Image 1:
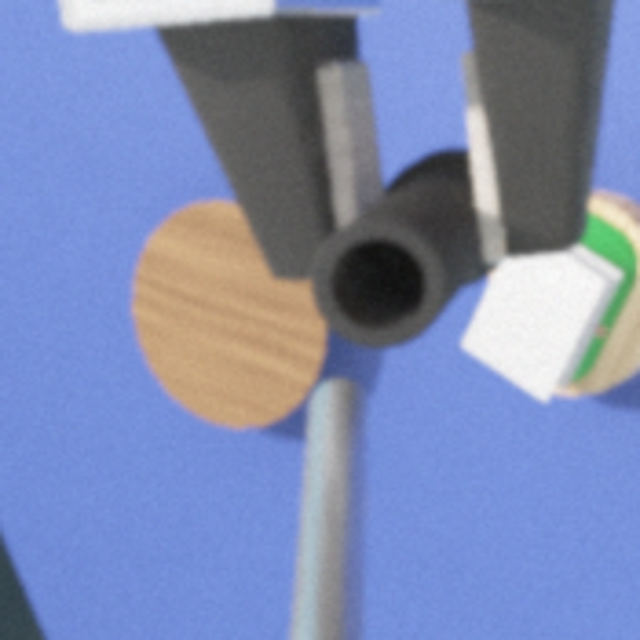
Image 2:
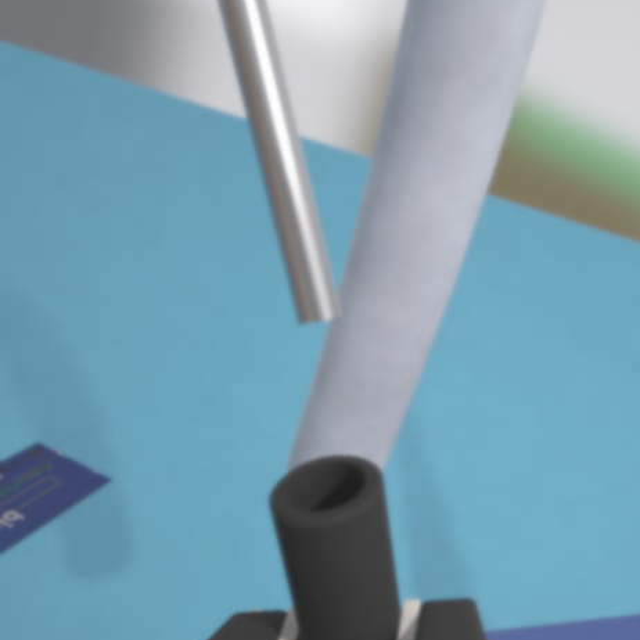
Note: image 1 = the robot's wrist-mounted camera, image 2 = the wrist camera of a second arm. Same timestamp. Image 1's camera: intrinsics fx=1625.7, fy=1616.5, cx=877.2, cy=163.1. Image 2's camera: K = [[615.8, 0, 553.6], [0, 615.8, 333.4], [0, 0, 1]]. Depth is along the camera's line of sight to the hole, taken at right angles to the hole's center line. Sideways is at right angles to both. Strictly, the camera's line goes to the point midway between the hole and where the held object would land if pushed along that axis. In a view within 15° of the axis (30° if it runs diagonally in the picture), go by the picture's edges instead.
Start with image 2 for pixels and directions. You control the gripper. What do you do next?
Tilt the held straw's back end 4° to the right and 18° toward the viewer, pivoting on its tip. Move the held straw 2.0 mm to the left and 5.4 mm toward the viewer. Then push it straight in.
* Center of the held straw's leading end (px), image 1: (339, 403)
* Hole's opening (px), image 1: (378, 284)
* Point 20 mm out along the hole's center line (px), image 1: (318, 339)
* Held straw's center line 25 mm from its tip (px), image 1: (329, 611)
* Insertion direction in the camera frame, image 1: [-0.09, -0.12, 0.99]
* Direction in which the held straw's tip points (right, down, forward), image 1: [-0.27, -0.37, 0.89]
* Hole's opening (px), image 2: (327, 485)
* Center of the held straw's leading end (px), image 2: (320, 319)
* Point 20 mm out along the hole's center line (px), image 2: (294, 304)
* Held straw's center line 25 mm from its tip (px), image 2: (256, 56)
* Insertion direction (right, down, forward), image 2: [-0.01, 0.90, 0.43]
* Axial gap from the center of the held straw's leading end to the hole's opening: 15.9 mm
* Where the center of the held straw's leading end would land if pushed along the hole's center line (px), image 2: (341, 451)
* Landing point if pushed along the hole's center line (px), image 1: (384, 352)
